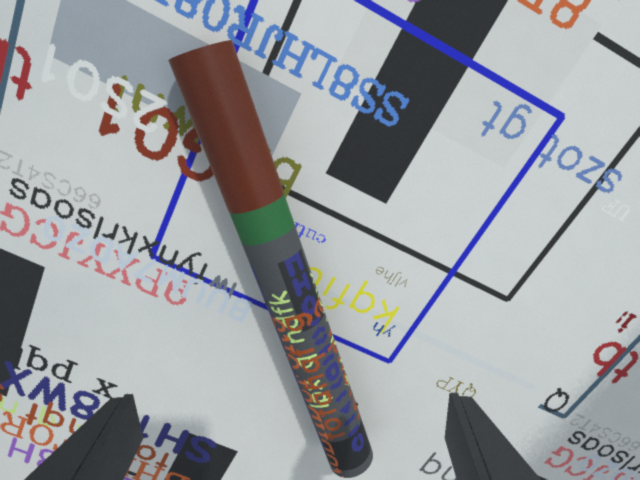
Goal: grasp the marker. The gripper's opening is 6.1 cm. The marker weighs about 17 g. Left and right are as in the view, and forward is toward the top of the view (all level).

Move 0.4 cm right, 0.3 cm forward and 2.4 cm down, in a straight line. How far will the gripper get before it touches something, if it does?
All the way

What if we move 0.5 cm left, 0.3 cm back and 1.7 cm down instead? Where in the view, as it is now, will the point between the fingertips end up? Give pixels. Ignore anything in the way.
(275, 369)
